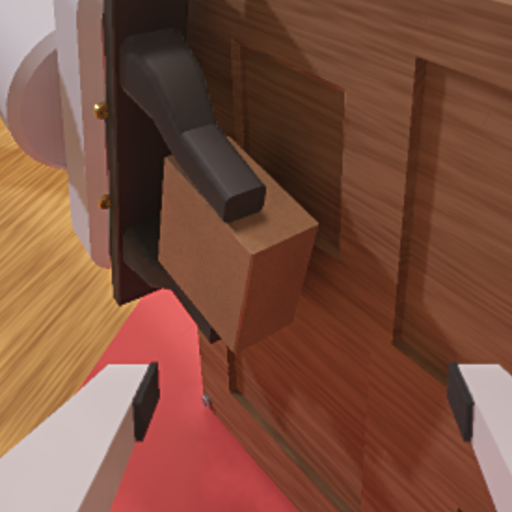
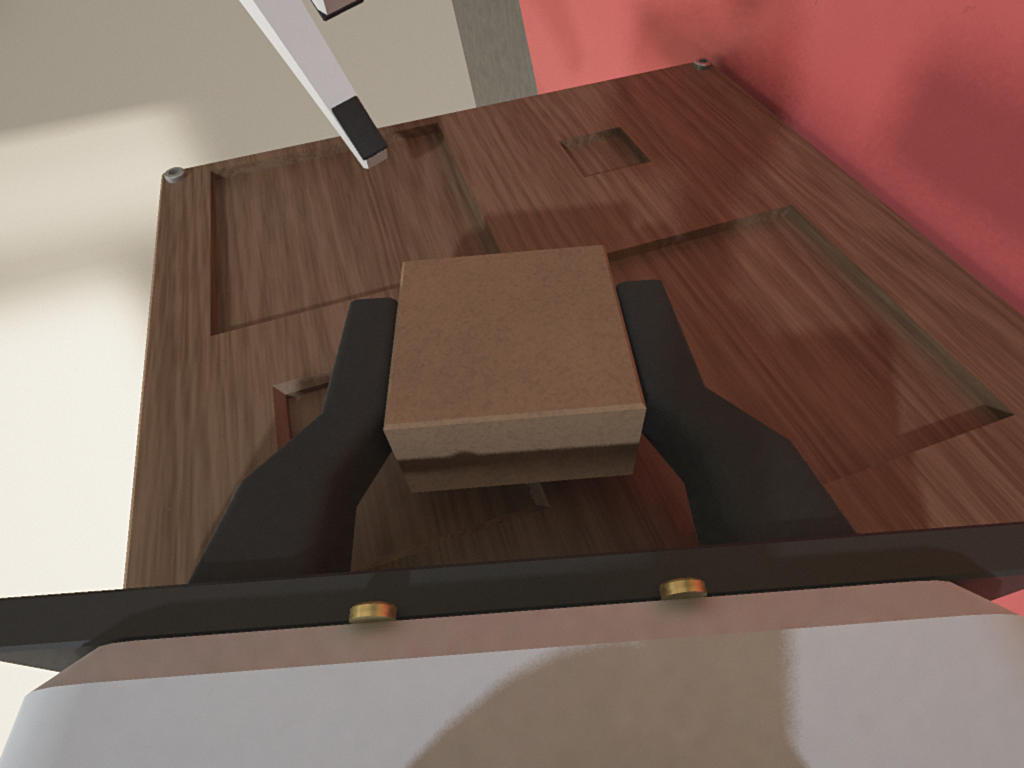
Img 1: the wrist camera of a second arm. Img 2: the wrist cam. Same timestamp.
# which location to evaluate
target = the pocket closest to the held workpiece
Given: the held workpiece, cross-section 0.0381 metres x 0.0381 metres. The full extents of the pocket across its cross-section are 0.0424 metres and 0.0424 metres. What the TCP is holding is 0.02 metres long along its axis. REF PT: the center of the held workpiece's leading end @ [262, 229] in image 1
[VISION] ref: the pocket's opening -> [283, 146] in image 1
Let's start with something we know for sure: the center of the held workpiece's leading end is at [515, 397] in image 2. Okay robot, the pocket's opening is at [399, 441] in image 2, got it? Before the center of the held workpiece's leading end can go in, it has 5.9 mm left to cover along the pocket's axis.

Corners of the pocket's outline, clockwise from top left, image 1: [234, 45], [339, 94], [334, 252], [241, 186]
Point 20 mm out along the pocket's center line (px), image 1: [217, 169]
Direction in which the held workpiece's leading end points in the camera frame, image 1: [0.76, -0.32, 0.57]
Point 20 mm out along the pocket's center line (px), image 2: [373, 381]
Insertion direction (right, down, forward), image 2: [0.04, 0.59, 0.81]
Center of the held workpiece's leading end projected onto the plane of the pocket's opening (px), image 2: [517, 414]
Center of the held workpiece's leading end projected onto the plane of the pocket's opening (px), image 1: [280, 222]
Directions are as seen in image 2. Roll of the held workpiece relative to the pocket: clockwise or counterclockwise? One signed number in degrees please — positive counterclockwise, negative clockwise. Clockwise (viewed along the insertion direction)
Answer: -15
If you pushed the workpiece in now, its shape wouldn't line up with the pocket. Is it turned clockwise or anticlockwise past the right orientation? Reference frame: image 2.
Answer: It's turned clockwise past it.
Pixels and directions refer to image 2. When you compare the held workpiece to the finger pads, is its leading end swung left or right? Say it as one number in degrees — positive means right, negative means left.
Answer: 1
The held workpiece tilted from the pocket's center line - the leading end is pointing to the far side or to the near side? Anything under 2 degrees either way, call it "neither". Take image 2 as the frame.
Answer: Near side
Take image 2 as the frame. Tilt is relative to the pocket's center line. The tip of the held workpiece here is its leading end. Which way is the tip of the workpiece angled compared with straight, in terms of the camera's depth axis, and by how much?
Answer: Toward the camera, 3°
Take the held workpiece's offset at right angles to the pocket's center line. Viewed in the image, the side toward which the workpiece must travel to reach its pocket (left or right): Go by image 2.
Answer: Left
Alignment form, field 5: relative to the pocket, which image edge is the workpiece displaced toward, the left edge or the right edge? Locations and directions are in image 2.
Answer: Right edge
